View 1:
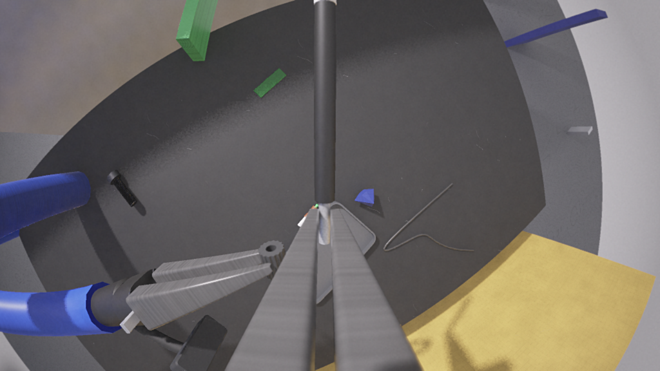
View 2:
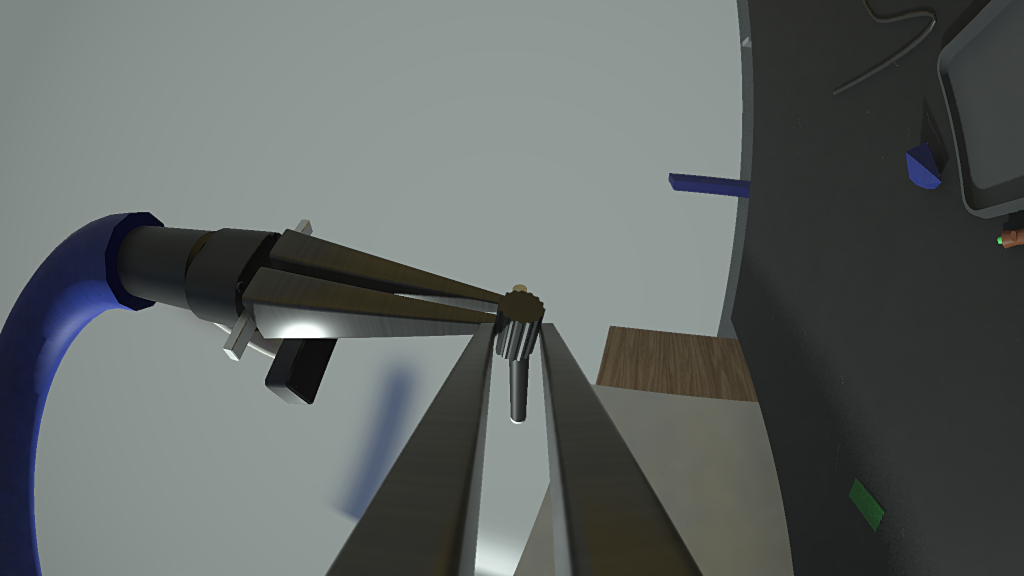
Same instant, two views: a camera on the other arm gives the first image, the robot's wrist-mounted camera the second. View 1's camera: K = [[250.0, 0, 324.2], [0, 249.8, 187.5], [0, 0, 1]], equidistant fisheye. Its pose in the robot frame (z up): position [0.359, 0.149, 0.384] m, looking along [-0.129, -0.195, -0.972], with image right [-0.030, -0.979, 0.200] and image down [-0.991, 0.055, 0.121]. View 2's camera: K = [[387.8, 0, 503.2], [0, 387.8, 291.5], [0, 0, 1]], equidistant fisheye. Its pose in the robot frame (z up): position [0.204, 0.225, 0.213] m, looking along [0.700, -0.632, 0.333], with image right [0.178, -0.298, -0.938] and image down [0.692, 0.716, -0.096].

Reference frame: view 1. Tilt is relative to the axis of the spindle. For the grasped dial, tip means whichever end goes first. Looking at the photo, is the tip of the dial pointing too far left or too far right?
It's pointing too far left.
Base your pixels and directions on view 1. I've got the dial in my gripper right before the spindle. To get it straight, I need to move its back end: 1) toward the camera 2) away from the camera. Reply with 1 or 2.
1
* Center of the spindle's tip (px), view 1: (324, 241)
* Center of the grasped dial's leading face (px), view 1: (271, 248)
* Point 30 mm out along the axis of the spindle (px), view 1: (324, 285)
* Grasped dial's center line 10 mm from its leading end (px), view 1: (274, 261)
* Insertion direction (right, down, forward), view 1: [0.00, -0.96, -0.28]
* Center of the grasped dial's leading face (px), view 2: (512, 344)
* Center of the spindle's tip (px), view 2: (519, 289)
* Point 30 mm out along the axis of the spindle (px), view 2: (520, 231)
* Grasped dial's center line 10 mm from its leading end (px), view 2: (517, 324)
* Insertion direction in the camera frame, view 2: [0.03, 0.67, 0.74]
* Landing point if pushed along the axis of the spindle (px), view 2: (512, 351)
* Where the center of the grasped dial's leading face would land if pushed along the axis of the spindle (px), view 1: (270, 241)
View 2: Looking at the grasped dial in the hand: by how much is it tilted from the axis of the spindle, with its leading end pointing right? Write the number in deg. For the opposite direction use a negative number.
-9
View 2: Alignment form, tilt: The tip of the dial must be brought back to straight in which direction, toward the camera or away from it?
The tip must be brought back 6° away from the camera.
